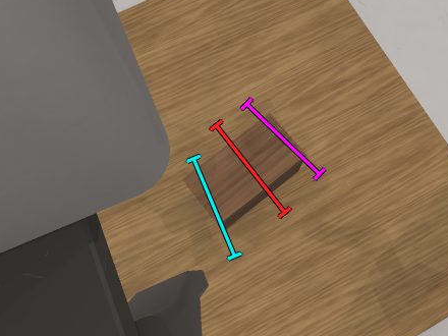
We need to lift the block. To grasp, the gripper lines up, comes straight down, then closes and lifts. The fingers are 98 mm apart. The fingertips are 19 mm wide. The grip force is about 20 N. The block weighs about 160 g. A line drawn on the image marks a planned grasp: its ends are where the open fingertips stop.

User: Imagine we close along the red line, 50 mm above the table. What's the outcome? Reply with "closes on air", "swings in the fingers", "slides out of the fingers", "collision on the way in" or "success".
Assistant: success
